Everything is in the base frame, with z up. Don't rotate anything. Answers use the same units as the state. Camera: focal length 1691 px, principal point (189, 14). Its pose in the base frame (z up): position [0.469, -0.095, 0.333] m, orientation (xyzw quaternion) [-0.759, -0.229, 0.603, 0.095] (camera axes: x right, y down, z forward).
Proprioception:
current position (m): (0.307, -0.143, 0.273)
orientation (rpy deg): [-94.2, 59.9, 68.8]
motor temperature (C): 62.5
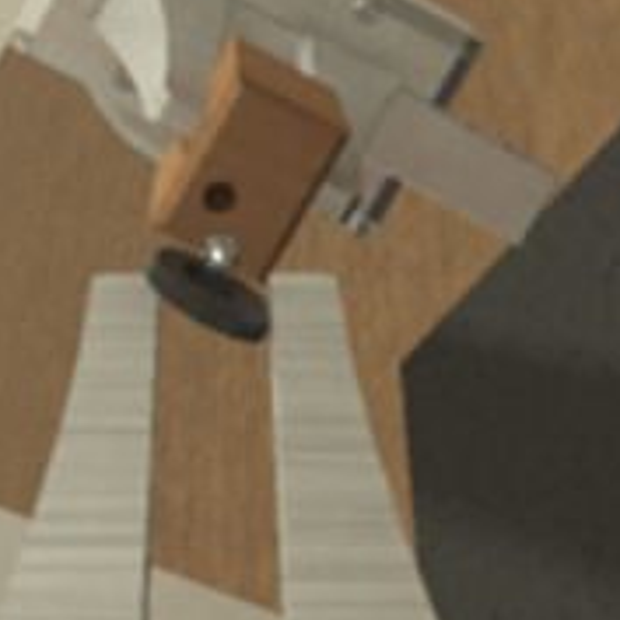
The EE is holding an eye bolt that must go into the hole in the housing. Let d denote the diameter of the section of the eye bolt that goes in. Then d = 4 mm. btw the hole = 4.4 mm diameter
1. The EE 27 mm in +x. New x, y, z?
(0.334, -0.143, 0.273)

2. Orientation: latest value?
[-94.2, 59.9, 68.8]
